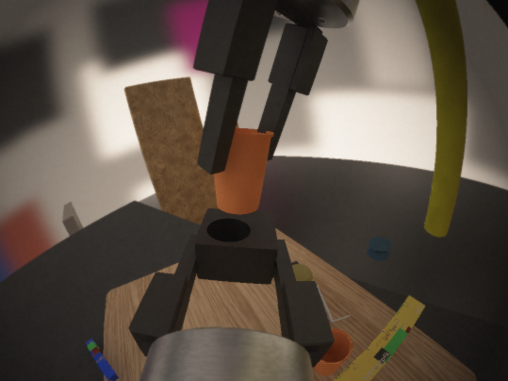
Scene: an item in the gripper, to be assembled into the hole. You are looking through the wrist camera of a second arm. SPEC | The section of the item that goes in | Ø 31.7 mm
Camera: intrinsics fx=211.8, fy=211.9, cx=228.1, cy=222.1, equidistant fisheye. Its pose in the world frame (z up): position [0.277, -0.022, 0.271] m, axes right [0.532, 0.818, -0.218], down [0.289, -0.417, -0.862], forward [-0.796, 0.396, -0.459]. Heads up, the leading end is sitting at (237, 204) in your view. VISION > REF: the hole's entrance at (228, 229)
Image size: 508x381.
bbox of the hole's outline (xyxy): [206, 218, 250, 242]
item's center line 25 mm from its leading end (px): (239, 173)
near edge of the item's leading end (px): (237, 214)
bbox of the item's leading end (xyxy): [217, 196, 258, 214]
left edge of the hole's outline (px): (206, 228)
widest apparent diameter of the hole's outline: 44 px
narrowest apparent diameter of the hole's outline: 24 px
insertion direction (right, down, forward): [-0.02, 0.86, 0.51]
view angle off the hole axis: 58 deg
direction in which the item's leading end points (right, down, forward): [-0.02, 0.86, 0.51]
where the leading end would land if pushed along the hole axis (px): (237, 223)
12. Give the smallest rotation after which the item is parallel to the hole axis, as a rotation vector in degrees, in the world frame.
[0, 0, 0]
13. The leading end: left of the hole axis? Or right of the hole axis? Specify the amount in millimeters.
6 mm right
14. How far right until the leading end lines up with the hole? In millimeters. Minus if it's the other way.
-6
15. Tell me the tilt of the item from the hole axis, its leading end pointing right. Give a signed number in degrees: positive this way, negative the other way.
0
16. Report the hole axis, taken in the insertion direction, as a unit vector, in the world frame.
[-0.17, -0.17, -0.97]
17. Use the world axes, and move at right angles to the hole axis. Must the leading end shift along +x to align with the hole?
yes
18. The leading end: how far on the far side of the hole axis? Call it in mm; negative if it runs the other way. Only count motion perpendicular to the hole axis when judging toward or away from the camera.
9
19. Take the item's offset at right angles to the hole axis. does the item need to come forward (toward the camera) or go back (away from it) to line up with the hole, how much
forward, 9 mm
